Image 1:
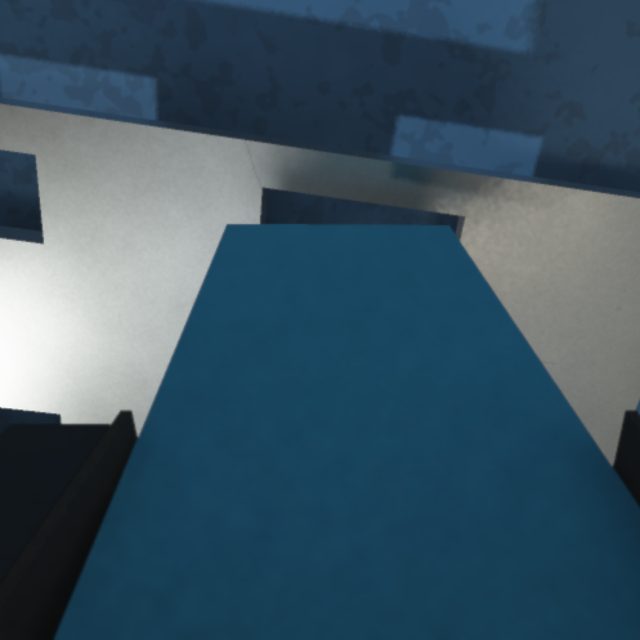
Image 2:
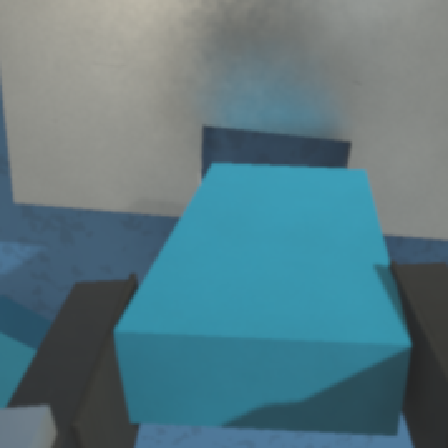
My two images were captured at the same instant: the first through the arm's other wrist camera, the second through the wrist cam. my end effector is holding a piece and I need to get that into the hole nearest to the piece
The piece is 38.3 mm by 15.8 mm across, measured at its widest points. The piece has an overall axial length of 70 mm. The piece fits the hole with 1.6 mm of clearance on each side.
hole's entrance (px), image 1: (358, 245)
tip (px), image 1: (340, 266)
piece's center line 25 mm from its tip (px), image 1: (349, 344)
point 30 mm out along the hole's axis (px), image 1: (352, 315)
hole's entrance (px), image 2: (274, 166)
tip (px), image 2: (288, 195)
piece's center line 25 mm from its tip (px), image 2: (282, 238)
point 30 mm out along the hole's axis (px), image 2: (280, 210)
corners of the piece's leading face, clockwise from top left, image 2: (212, 162), (365, 169), (360, 227), (215, 220)
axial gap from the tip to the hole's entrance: 16.2 mm
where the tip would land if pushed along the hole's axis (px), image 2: (284, 173)
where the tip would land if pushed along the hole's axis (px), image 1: (345, 234)
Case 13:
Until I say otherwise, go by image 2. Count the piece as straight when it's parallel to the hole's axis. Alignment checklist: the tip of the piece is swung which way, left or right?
right
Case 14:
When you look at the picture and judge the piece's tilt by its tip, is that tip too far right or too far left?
The tip is too far right.
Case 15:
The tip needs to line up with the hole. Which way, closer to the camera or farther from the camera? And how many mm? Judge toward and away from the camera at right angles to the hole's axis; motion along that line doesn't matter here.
2.6 mm closer
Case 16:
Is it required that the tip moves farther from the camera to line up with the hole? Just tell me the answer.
no
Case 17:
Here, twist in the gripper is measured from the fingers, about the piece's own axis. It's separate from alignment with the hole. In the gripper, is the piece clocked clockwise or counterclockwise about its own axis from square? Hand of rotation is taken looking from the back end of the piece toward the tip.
clockwise
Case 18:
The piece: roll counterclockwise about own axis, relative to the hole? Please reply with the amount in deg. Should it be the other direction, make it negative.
6
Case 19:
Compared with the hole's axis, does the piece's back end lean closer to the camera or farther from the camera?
closer
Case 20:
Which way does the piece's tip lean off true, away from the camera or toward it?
Away
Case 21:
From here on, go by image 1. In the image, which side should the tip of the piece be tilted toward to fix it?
Right
